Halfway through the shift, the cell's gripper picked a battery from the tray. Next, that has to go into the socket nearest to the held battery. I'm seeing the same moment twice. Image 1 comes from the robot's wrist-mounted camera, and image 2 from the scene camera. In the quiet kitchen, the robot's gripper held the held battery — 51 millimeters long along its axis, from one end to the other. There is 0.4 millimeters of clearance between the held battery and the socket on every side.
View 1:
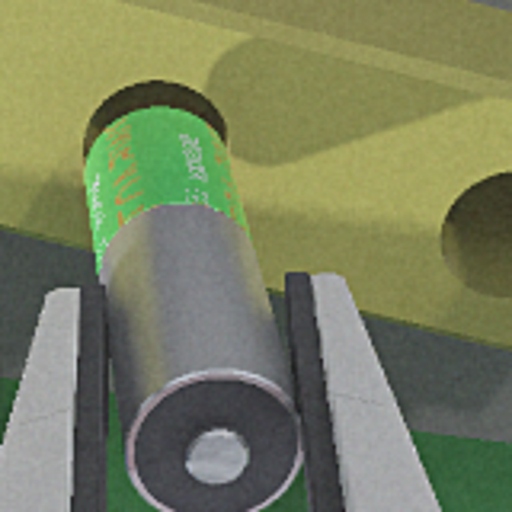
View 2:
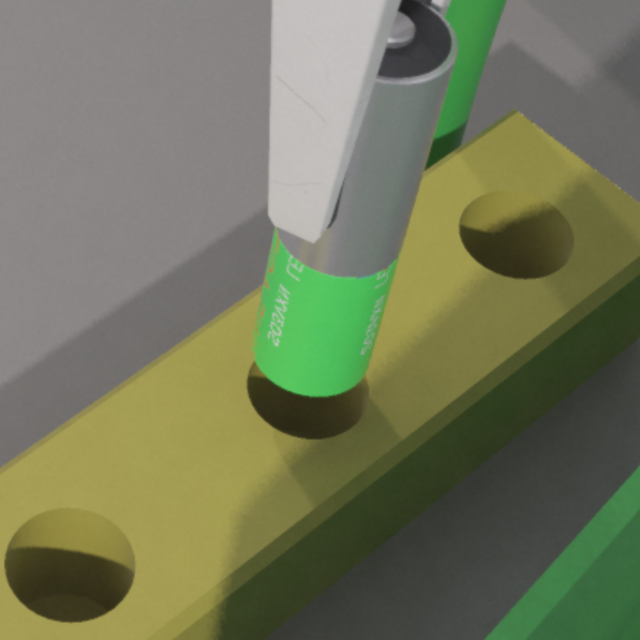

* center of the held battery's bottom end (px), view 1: (157,172)
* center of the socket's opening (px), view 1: (156,148)
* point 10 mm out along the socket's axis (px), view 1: (157,192)
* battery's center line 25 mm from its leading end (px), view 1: (183,294)
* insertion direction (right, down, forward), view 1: [0.00, -0.49, 0.87]
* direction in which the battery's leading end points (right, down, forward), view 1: [-0.08, -0.48, 0.87]
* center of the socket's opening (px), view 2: (308,388)
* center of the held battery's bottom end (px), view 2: (309,352)
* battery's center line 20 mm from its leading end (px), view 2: (338,237)
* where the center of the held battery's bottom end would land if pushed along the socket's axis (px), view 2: (302,385)
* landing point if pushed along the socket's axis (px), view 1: (156,141)

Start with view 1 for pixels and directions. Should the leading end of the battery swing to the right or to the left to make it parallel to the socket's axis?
right

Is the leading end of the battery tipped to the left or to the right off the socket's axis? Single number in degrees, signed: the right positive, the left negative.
-5

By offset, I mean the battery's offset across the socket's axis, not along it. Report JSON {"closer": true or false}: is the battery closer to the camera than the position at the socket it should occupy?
{"closer": true}

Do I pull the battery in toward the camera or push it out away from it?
Push it out away from the camera, 0.7 mm.
